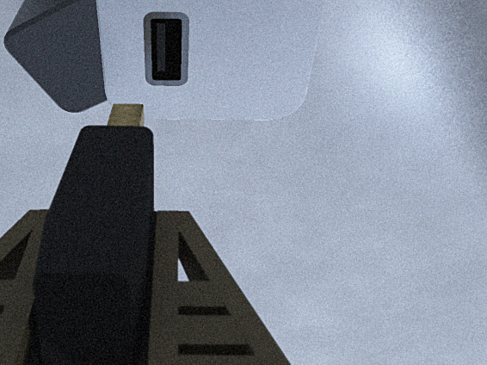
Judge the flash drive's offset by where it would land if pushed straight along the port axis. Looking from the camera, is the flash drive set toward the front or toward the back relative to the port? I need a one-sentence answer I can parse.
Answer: It is set toward the back.
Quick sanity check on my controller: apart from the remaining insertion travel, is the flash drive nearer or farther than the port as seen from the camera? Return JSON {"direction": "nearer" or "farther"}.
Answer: {"direction": "farther"}
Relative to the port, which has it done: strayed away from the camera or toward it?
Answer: away
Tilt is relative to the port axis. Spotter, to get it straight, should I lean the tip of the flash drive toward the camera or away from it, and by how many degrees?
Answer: Toward the camera, 13.9°
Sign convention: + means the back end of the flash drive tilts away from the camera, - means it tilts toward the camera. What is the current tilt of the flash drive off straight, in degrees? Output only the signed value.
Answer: -13.9
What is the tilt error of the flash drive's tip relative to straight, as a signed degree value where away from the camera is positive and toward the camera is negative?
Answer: +13.9°
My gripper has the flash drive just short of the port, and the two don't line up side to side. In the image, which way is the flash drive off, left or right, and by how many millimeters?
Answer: Left, 5 mm
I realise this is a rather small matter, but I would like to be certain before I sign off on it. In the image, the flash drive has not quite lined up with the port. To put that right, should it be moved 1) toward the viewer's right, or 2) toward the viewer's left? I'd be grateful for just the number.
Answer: 1
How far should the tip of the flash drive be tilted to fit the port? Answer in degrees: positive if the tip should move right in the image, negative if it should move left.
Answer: -2.0°
